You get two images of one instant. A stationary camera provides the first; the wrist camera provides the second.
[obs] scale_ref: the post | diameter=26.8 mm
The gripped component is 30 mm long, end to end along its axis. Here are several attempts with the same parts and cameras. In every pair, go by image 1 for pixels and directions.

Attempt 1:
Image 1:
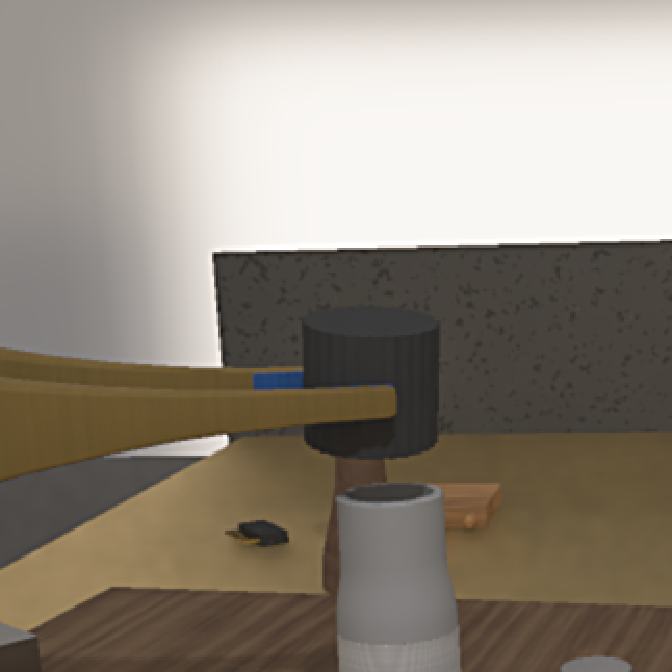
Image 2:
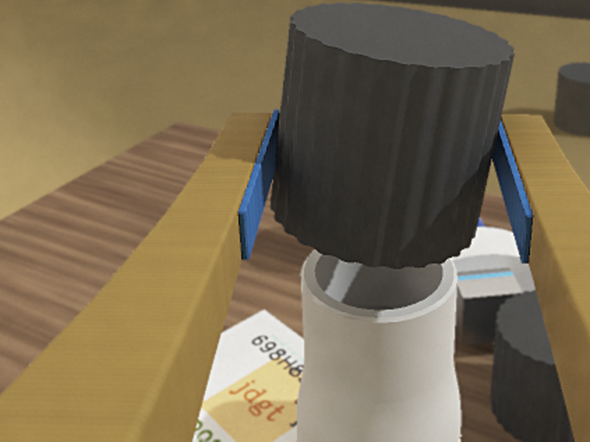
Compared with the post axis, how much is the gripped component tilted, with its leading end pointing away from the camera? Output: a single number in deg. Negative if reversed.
8
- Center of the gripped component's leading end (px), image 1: (371, 439)
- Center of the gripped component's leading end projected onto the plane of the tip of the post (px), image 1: (374, 493)
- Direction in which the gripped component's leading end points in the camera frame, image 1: [-0.05, 0.93, 0.35]

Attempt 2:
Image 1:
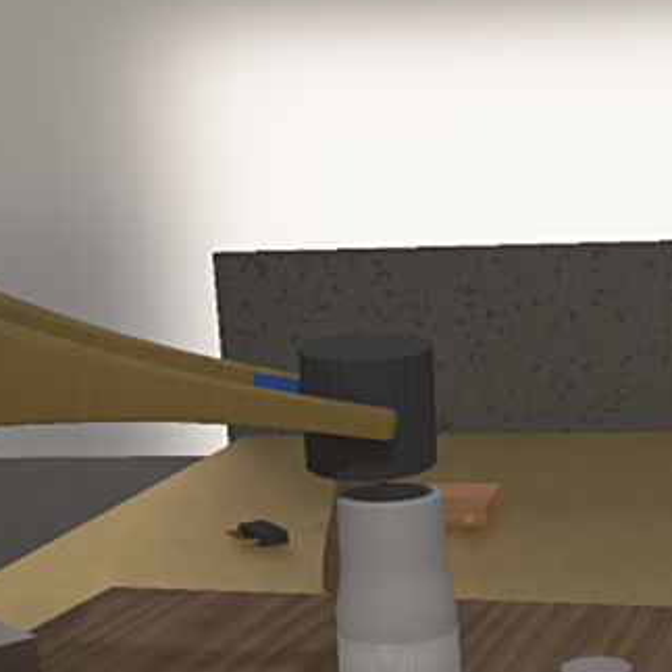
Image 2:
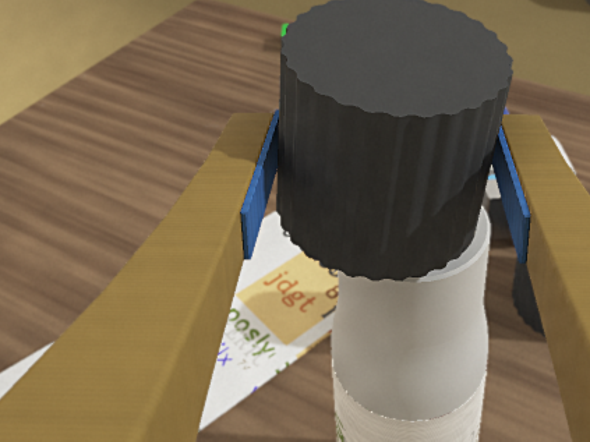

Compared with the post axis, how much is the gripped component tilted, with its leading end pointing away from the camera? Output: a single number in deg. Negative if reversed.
6
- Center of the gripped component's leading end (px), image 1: (372, 462)
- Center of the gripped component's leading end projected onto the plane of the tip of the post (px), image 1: (373, 489)
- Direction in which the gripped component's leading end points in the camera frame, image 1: [0.01, 0.94, 0.33]

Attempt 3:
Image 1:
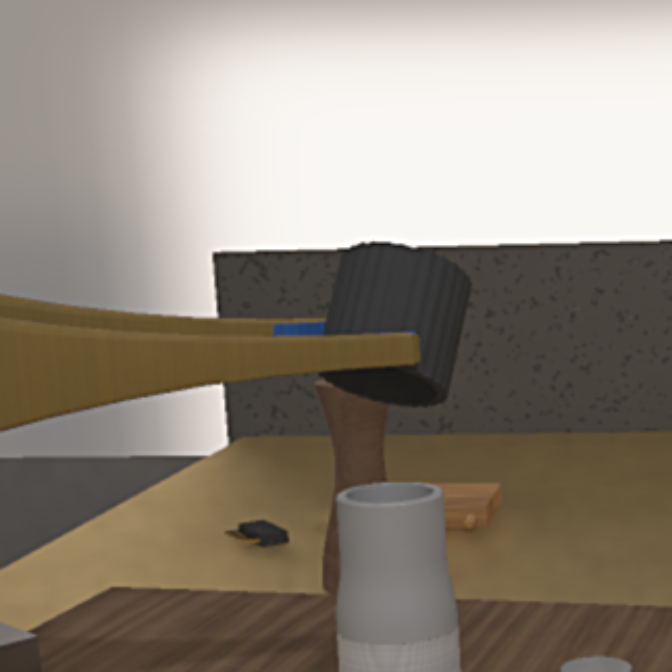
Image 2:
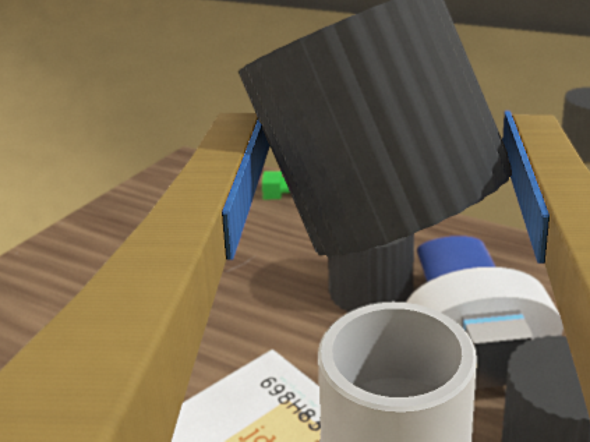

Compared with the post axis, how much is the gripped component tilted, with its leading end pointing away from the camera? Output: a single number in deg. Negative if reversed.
-26
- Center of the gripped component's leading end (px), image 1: (381, 382)
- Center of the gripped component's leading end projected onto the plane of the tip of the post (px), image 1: (388, 494)
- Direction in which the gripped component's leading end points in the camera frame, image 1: [-0.18, 0.95, -0.24]

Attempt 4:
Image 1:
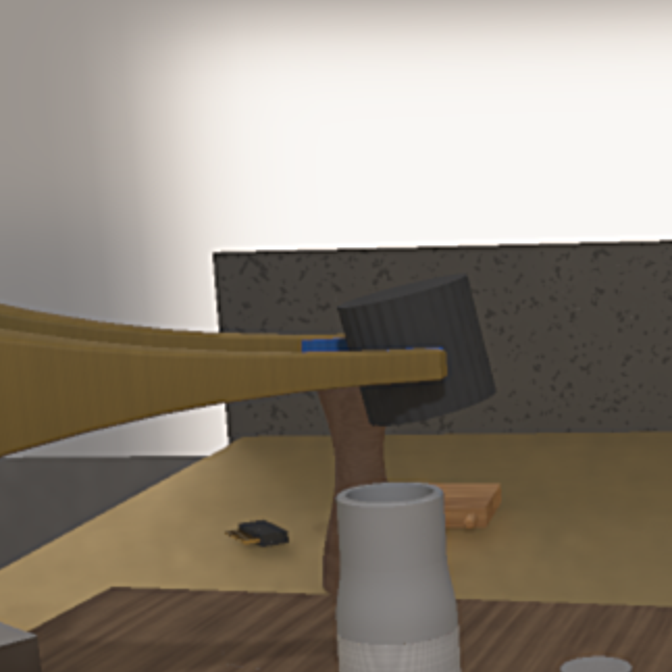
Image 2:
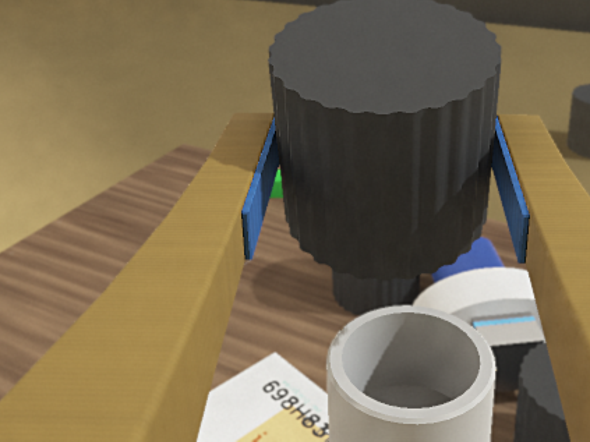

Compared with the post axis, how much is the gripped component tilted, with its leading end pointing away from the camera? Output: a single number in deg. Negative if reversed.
1
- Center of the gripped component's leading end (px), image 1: (433, 406)
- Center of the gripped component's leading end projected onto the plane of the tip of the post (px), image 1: (437, 485)
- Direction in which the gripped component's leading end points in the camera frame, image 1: [0.23, 0.94, 0.26]

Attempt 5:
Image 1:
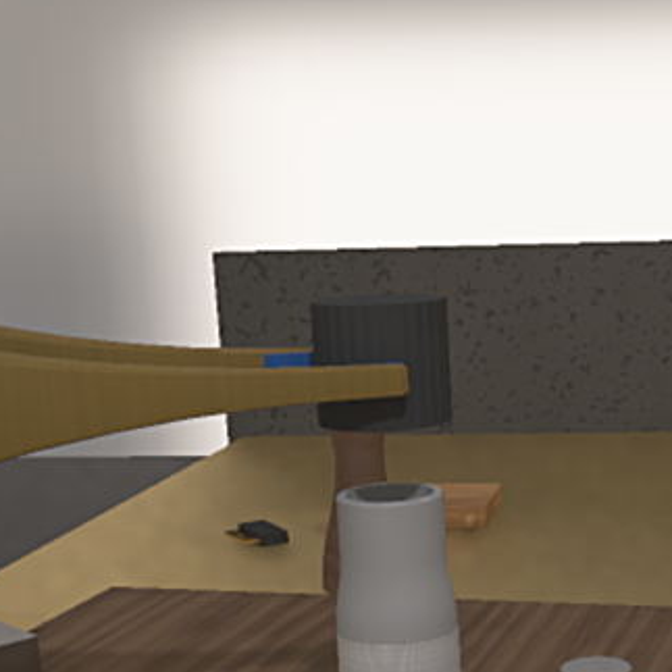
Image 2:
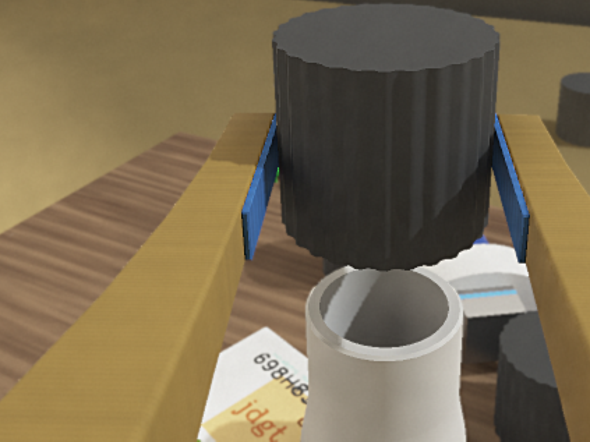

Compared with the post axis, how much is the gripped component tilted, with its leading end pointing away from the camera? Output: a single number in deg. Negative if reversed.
0
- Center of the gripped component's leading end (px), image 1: (385, 421)
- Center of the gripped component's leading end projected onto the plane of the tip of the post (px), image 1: (389, 492)
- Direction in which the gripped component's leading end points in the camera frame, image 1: [0.03, 0.97, 0.23]
